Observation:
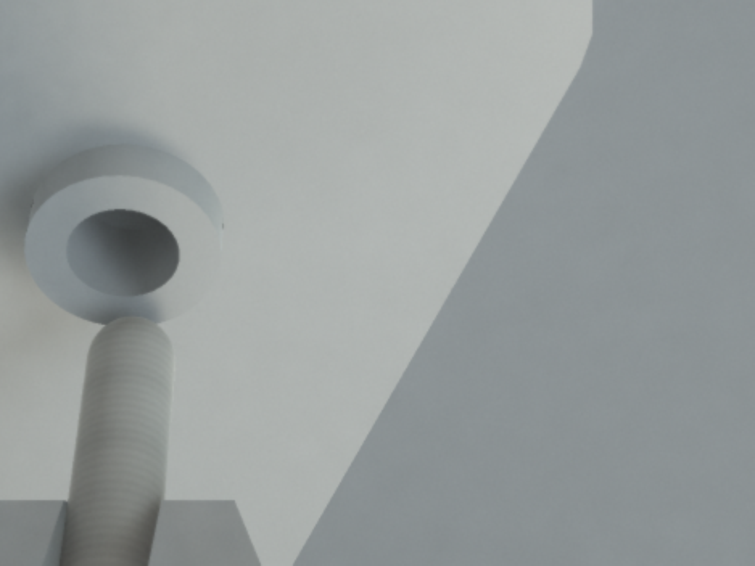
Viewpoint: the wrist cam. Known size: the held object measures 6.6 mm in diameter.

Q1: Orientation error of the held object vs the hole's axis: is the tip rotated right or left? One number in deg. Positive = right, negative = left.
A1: -1
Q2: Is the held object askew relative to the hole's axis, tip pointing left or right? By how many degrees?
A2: 1 degree left
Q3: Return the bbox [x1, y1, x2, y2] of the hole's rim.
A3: [66, 209, 179, 296]
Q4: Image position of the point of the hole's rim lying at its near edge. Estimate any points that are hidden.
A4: (128, 209)
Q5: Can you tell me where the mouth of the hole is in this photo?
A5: (123, 253)
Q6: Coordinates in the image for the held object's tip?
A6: (134, 327)
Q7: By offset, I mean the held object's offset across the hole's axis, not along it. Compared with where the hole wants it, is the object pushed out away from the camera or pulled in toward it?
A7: Pushed out
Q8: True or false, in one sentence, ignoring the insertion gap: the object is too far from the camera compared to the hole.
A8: True, it is too far from the camera.
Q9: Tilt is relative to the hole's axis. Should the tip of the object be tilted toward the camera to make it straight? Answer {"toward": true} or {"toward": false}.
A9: {"toward": false}
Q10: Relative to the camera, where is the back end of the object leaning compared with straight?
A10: Away from the camera
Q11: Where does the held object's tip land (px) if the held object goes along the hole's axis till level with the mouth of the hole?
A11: (135, 324)
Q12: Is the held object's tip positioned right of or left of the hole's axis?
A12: Right
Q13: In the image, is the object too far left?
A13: No
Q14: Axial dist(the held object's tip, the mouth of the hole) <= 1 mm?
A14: Yes
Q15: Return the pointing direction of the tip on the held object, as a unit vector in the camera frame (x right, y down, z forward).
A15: [0.00, -0.61, 0.79]
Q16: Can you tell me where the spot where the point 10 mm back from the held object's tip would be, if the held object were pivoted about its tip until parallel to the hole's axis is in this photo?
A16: (122, 426)
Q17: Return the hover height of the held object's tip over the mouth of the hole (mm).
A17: 0.2
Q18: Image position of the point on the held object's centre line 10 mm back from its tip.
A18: (122, 439)
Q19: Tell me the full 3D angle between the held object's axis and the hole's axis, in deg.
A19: 8
